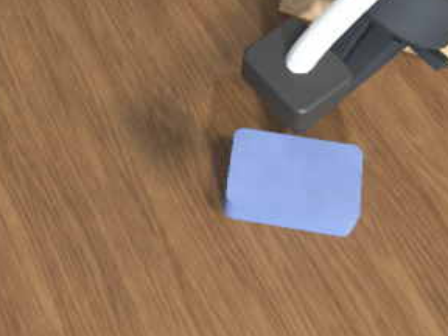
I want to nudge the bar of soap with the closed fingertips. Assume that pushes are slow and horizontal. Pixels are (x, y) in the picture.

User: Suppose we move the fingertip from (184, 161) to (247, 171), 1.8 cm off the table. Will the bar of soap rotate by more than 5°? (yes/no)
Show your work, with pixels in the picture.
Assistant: In the picture, it goes mostly right.
The center of mass is at (292, 181). Projected to the push's height, it's at (294, 177).
The push's line passes through the center of mass.
Pushing right, through the center of mass, slides it with almost no turn.
Answer: no
